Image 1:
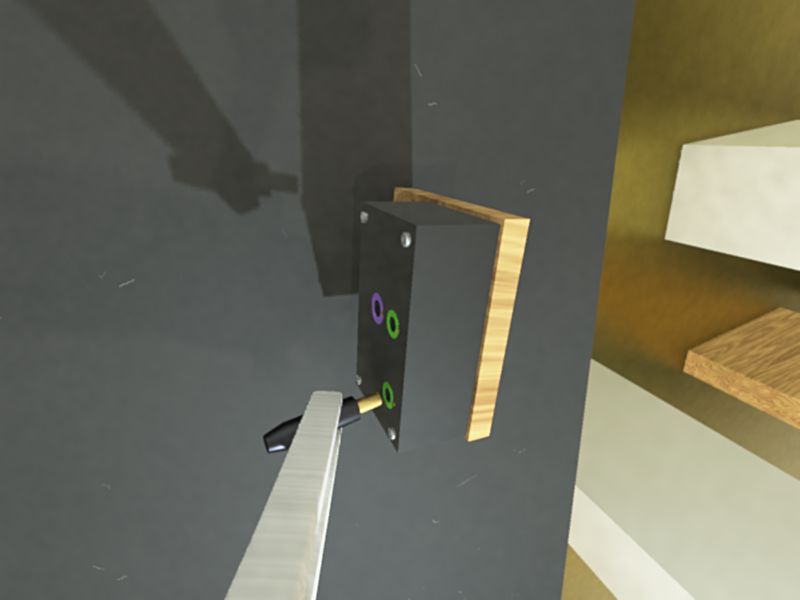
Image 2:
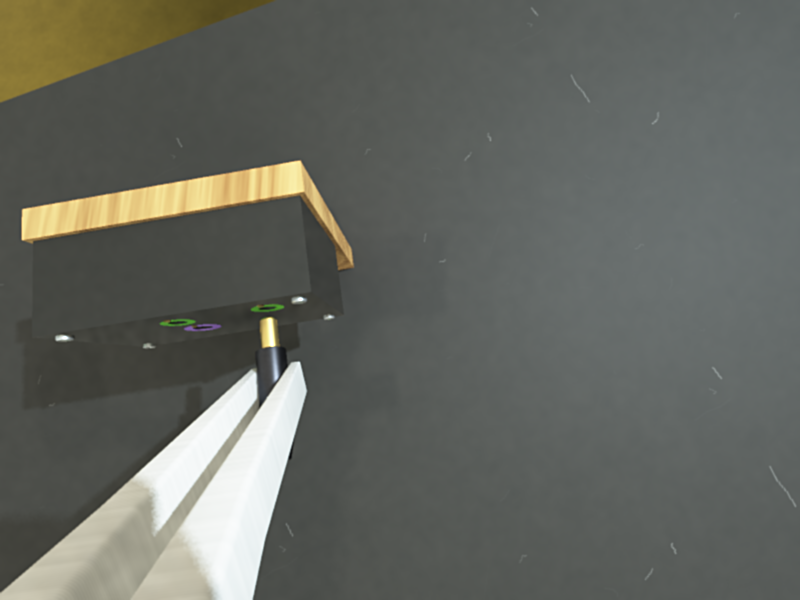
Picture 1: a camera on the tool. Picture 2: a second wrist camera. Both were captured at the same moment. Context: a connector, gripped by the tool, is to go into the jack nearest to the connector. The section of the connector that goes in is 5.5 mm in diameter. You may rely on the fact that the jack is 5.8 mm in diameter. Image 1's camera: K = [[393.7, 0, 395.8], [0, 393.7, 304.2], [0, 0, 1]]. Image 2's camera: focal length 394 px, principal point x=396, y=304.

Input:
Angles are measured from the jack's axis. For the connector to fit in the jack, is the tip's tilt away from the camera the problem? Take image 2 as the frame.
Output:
Yes
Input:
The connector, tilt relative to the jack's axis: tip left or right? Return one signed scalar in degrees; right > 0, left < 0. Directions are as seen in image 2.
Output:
0.3
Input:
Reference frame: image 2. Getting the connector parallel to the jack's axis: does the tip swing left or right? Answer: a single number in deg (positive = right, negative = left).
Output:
-0.3
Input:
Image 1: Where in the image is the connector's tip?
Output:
x=379, y=397
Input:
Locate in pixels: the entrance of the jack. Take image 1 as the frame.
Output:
x=387, y=395
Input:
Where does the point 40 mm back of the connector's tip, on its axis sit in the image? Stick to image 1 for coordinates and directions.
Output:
x=278, y=439
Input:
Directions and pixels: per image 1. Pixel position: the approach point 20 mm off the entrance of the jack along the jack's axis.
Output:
x=338, y=405
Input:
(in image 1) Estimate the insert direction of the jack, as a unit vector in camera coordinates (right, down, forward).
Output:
[0.91, -0.10, 0.40]
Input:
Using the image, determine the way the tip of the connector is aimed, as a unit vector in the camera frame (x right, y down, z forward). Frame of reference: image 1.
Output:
[0.82, -0.22, 0.52]
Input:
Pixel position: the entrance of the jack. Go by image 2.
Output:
x=267, y=308
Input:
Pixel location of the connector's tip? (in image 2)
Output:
x=268, y=319
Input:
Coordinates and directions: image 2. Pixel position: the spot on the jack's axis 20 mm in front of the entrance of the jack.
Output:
x=273, y=368
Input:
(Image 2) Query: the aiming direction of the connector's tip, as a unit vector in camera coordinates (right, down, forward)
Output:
[-0.20, -0.91, 0.36]
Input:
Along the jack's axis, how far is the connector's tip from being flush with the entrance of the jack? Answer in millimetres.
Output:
3.8 mm
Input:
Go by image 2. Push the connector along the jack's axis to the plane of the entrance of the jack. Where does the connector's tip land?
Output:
x=266, y=307
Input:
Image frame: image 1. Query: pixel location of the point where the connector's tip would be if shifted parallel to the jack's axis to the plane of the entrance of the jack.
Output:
x=388, y=396
